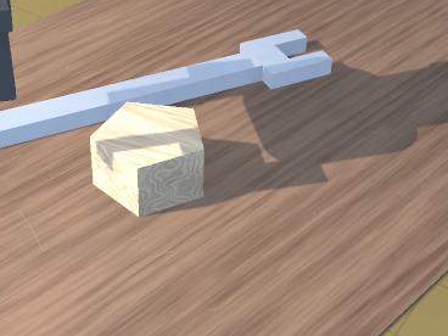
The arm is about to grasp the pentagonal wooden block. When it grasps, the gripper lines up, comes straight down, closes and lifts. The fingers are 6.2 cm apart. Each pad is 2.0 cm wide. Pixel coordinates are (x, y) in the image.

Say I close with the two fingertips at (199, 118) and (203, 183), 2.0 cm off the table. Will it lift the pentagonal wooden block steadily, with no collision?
Yes.
